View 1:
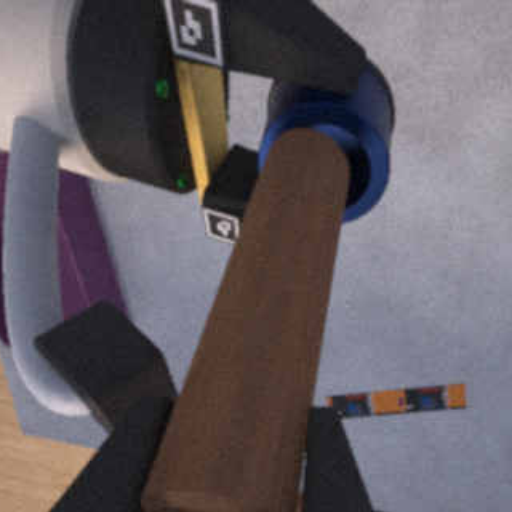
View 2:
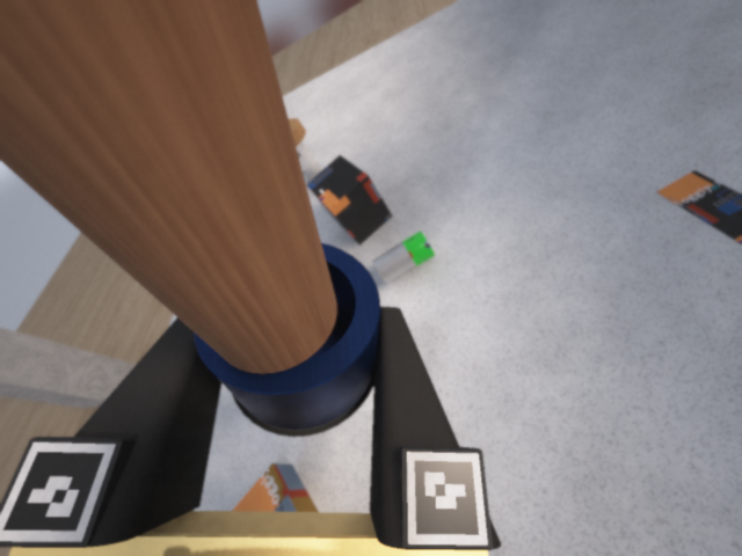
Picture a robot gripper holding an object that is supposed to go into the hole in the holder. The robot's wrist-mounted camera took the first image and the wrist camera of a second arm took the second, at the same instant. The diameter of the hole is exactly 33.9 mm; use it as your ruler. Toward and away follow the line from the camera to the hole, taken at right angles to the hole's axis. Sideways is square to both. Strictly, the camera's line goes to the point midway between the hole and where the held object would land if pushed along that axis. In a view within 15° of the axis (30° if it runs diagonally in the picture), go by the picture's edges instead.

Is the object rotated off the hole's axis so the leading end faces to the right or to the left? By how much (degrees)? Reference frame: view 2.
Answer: 5.4 deg right

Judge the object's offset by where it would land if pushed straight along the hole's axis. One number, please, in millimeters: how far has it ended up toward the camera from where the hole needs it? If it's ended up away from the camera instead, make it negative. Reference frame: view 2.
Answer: +4 mm

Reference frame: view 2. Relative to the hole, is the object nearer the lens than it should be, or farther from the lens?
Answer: Nearer
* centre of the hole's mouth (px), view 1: (323, 172)
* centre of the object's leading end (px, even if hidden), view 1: (308, 169)
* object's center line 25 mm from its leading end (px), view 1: (297, 212)
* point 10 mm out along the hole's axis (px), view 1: (321, 191)
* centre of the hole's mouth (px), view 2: (290, 303)
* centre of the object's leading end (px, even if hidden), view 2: (278, 317)
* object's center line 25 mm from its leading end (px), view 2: (237, 249)
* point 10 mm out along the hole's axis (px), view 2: (283, 279)
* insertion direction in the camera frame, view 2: [-0.05, 0.61, 0.79]
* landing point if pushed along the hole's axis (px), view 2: (279, 321)
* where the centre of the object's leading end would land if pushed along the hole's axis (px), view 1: (308, 166)

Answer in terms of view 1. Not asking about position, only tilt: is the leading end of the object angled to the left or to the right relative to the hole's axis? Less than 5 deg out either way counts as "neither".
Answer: neither

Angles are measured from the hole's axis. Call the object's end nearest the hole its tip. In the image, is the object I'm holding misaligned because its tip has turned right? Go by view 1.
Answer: Yes
